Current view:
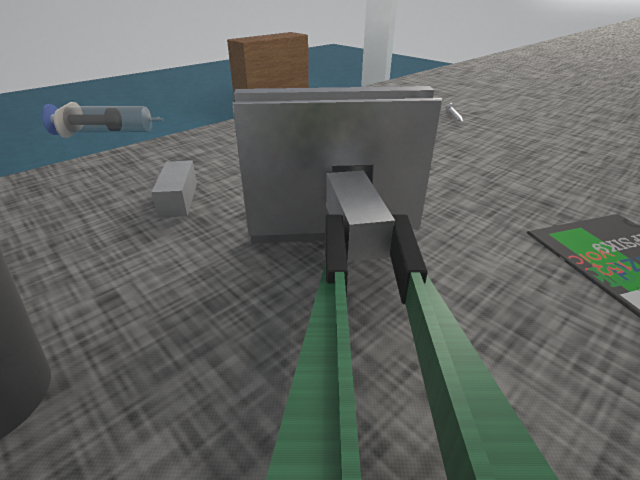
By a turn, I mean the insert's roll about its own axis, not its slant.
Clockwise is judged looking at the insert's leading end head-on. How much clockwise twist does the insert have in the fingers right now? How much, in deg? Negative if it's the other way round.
0.0
